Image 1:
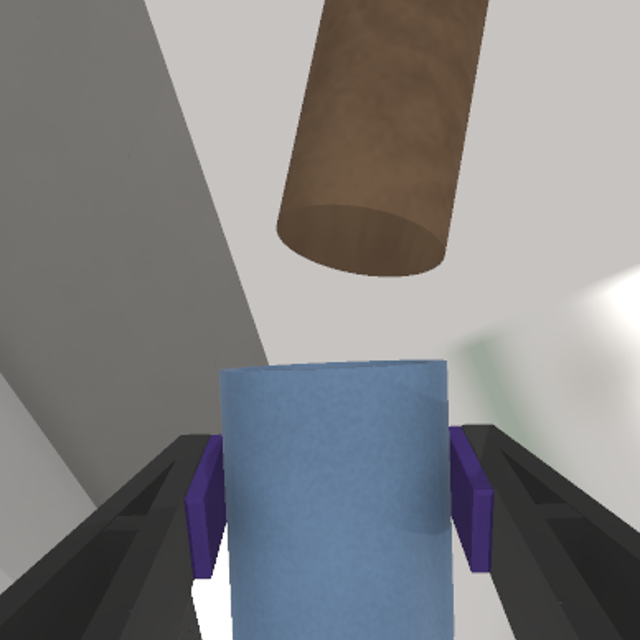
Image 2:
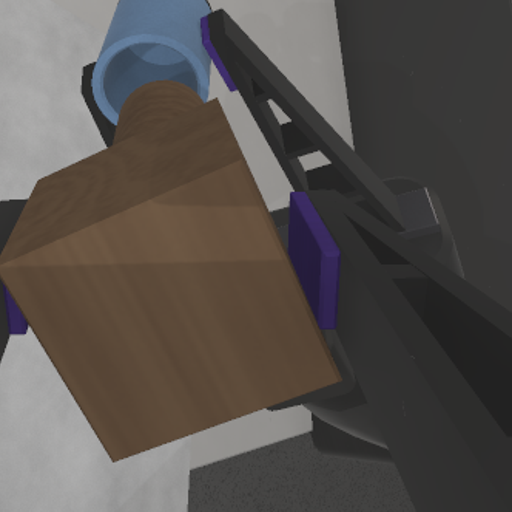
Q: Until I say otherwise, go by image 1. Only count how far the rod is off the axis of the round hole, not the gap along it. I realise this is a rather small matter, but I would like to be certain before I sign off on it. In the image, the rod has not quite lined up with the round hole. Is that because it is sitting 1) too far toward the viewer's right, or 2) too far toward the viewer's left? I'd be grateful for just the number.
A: 1
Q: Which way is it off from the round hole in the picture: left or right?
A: Right
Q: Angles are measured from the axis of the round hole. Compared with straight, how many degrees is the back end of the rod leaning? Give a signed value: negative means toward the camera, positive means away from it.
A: +14.4°
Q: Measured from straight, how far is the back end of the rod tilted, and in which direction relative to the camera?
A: 14.4°, away from the camera
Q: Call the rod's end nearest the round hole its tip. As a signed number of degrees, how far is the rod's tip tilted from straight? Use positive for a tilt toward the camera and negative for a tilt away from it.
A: +14.4°
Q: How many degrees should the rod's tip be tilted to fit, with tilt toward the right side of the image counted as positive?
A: 12.6°
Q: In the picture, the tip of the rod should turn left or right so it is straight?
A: right
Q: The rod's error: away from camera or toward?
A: Toward the camera.
